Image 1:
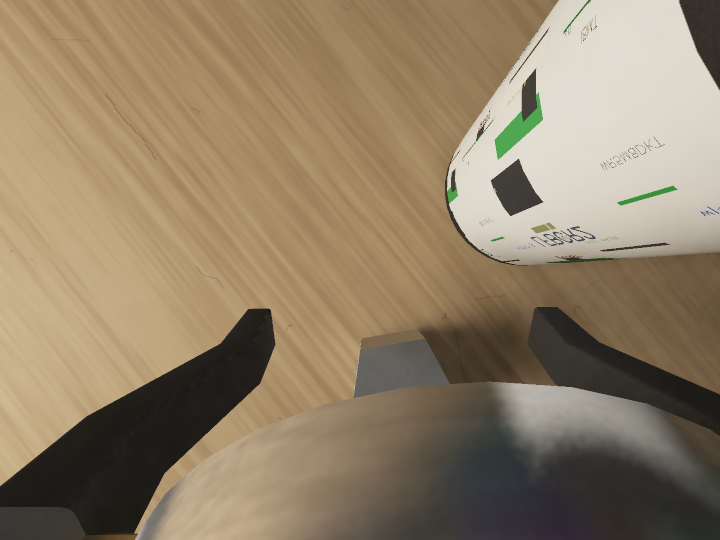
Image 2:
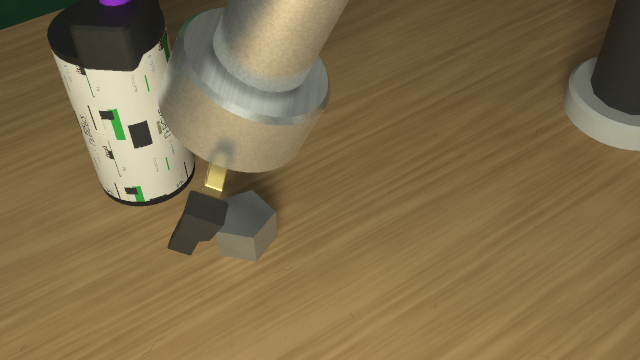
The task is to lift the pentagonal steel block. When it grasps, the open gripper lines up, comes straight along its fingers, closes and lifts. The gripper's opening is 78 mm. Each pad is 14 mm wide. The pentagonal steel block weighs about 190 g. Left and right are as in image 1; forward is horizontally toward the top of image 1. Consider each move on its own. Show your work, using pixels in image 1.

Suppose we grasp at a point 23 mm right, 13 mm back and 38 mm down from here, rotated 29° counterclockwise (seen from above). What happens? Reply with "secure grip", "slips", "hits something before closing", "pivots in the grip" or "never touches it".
Open fingertips: (365, 392) and (534, 299)
Their height above the table: 8 mm
Way in: a finger hits the pentagonal steel block at (377, 427).
Answer: hits something before closing

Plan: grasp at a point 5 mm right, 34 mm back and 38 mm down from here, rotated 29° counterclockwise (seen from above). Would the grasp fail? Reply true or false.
Open fingertips: (321, 443) and (489, 351)
Their height above the table: 8 mm
Way in: clear.
The fingers overlap it by 19 mm from their tips.
Width at the pads: 33 mm
Once gripped, the pads press on it about 20° from head-on.
Weight: about 190 g
Center of mass: (398, 379)
The pads can hold that.
Answer: false

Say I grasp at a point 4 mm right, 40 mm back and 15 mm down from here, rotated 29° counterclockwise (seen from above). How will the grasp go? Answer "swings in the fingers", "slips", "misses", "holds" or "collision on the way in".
Open fingertips: (308, 492) and (508, 383)
Their height above the table: 32 mm
Way in: clear.
Between the pads: nothing. They close 5 mm short of it.
Answer: misses

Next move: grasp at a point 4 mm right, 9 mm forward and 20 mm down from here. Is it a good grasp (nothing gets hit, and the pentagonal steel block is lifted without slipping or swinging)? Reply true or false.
Open fingertips: (297, 295) and (515, 294)
Their height above the table: 26 mm
Way in: clear.
Between the pads: nothing. They close 8 mm to the side of it.
Answer: false
